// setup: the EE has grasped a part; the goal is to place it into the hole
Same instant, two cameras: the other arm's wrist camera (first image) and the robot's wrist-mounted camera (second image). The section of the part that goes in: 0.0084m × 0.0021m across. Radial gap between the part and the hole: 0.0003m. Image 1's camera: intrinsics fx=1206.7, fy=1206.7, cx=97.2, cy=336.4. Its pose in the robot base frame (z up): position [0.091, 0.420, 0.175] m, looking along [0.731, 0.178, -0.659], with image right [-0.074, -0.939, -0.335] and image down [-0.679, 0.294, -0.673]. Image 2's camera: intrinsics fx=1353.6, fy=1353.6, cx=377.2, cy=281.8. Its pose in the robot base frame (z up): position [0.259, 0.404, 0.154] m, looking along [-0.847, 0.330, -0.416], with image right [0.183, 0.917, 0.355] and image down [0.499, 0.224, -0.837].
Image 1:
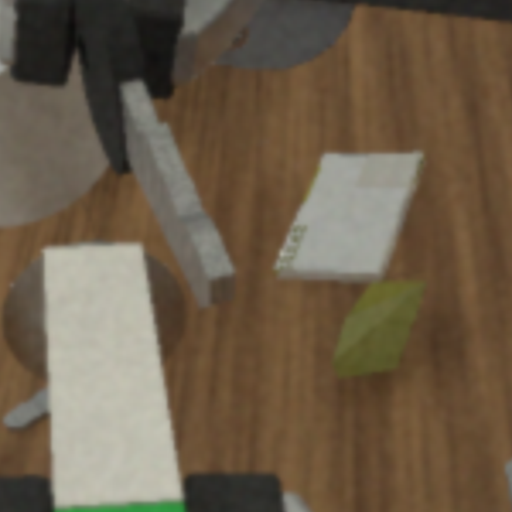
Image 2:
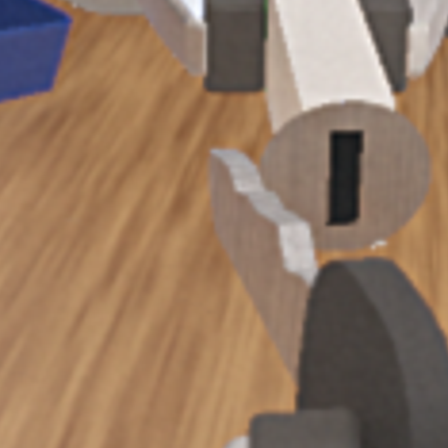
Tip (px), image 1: [222, 288]
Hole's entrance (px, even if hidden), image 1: [94, 319]
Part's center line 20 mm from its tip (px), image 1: [152, 152]
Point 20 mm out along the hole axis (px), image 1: [82, 189]
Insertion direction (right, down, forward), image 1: [0.06, 0.60, -0.79]
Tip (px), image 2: [221, 164]
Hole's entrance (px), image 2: [344, 178]
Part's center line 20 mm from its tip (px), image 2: [296, 294]
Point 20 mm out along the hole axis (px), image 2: [386, 327]
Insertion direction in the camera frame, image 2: [-0.17, -0.58, 0.80]
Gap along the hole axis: 0 mm
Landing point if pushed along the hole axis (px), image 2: [221, 161]
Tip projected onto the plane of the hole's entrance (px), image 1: [223, 292]
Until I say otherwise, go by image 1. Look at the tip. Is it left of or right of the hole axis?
Right
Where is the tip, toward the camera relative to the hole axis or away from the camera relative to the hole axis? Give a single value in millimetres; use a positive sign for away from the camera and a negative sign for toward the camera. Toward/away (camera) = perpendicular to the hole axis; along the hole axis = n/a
-1
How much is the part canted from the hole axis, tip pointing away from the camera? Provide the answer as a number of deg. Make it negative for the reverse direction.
5
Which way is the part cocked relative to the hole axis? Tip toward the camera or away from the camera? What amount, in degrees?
5° away
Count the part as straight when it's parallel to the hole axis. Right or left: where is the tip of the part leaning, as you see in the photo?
right
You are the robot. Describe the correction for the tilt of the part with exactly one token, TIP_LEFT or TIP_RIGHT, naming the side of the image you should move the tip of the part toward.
TIP_LEFT
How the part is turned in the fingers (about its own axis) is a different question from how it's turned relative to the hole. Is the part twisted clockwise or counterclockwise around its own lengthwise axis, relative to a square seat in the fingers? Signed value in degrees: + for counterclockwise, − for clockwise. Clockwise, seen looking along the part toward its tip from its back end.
-11
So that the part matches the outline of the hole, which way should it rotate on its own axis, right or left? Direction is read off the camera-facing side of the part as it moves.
Right
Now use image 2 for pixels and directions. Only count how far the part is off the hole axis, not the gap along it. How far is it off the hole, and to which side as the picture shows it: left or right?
9 mm to the left
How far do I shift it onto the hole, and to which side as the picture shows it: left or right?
9 mm to the right
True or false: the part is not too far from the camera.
True
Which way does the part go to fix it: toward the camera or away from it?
Away from the camera, 4 mm.
